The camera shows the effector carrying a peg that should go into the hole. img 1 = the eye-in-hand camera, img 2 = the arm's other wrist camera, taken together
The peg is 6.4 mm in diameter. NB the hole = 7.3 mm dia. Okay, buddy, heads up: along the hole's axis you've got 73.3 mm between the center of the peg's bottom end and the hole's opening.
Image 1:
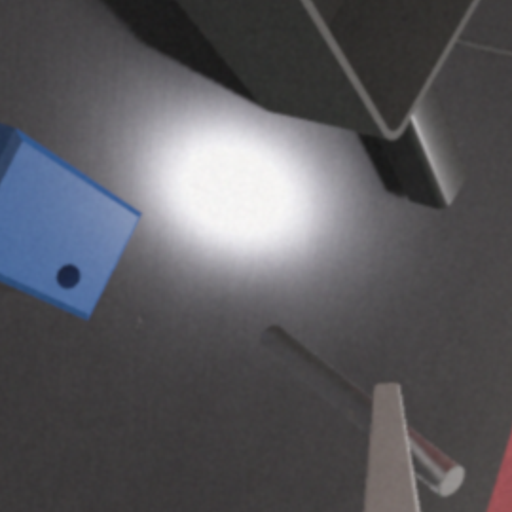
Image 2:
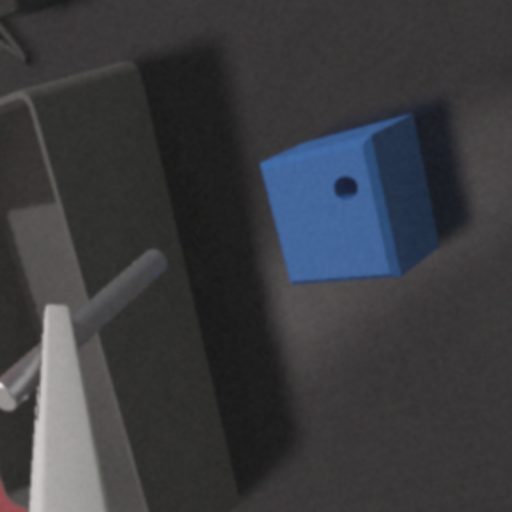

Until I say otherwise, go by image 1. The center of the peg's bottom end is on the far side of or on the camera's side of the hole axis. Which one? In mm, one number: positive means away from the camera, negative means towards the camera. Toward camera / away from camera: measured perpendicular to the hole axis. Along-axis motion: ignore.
5
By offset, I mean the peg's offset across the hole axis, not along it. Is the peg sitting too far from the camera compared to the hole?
Yes
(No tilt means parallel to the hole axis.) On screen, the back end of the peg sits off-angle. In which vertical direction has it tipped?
Down
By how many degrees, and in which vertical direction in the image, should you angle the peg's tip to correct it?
9.5° down
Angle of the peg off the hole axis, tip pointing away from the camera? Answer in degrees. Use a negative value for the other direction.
7.1
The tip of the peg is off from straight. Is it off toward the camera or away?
away
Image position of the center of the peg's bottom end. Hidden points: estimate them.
[272, 336]
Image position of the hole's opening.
[68, 276]
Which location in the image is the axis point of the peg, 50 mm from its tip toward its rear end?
[411, 449]
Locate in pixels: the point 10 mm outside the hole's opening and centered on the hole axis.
[87, 286]
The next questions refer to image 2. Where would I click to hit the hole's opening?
[345, 188]
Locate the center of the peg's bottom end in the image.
[156, 260]
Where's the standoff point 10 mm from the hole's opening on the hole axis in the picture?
[328, 198]
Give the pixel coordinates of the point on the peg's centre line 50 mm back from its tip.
[36, 367]
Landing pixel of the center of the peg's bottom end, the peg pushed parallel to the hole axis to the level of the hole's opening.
[311, 178]
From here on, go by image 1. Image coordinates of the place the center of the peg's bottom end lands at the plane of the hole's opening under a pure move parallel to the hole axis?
[98, 254]
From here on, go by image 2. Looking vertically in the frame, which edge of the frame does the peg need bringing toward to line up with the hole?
The bottom edge
